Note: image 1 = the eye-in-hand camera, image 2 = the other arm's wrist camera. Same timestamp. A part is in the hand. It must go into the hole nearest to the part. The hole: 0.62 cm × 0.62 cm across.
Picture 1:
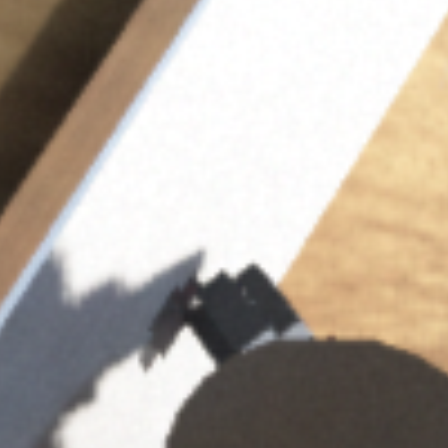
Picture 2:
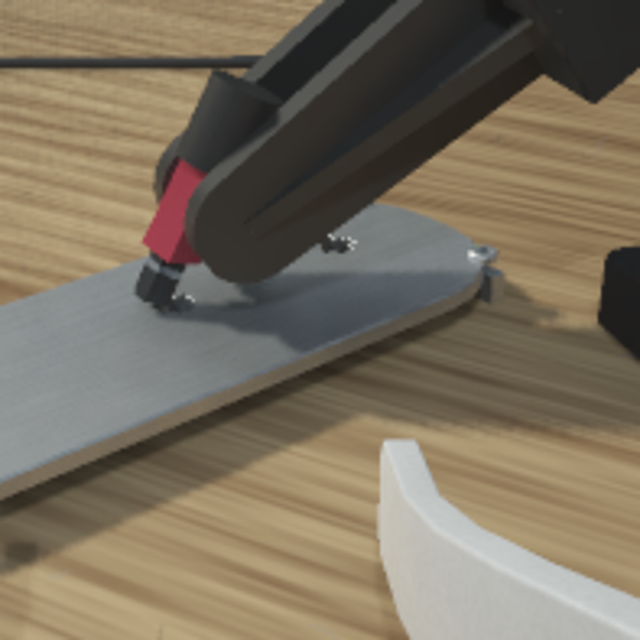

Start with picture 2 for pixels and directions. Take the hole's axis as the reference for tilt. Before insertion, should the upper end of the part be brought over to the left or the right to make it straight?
left
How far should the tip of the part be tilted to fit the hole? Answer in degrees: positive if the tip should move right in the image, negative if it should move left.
+26°
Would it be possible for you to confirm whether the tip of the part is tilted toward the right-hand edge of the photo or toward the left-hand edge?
It is tilted toward the left-hand edge.
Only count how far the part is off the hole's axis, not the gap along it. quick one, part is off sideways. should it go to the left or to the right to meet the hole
to the right
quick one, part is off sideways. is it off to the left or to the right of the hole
to the left
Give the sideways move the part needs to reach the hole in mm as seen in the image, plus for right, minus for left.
+4 mm
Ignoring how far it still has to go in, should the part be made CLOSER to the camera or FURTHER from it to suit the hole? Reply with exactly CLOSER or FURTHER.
FURTHER
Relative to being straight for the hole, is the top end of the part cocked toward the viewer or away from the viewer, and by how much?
Away from the viewer, 8°
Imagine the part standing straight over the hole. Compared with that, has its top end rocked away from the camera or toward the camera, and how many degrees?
Away from the camera, 8 degrees.
